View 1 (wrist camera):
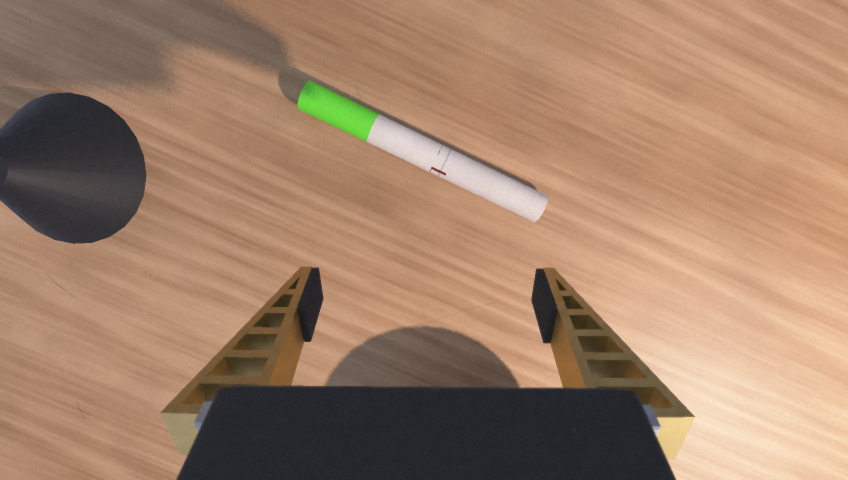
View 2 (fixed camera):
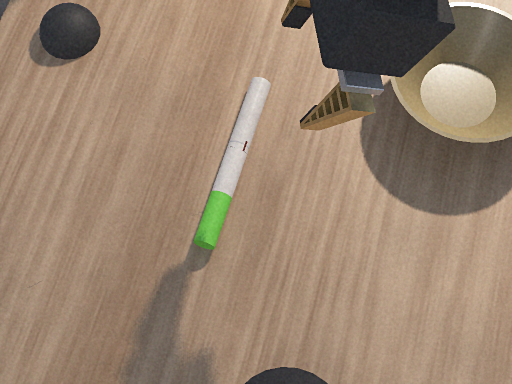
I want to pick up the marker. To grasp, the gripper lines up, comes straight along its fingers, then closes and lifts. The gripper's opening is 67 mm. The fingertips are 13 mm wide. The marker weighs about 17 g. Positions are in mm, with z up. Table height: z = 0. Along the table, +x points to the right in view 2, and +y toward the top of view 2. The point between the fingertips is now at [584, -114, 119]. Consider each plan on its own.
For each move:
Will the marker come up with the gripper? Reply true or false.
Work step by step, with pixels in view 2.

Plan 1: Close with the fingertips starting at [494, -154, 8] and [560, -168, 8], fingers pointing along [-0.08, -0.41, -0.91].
Open fingertips: [172, 200] and [261, 217]
Their height above the table: 8 mm
Way in: clear.
The fingers overlap it by 11 mm from their tips.
Width at the pads: 16 mm
Once gripped, the pads press on it about 10° from head-on.
Weight: about 17 g
Center of mass: [233, 160]
The pads can hold that.
Answer: true

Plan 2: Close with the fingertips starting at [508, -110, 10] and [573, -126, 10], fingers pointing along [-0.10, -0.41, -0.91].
Open fingertips: [192, 145] and [278, 164]
Their height above the table: 10 mm
Way in: clear.
The fingers overlap it by 10 mm from their tips.
Width at the pads: 15 mm
Once gripped, the pads press on it about 5° from head-on.
Weight: about 17 g
Center of mass: [233, 160]
The pads can hold that.
Answer: true

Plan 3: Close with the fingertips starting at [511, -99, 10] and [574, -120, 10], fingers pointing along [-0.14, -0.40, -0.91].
Open fingertips: [197, 131] and [280, 156]
Their height above the table: 10 mm
Way in: clear.
The fingers overlap it by 9 mm from their tips.
Width at the pads: 15 mm
Once gripped, the pads press on it head-on.
Weight: about 17 g
Center of mass: [233, 160]
The pads can hold that.
Answer: true
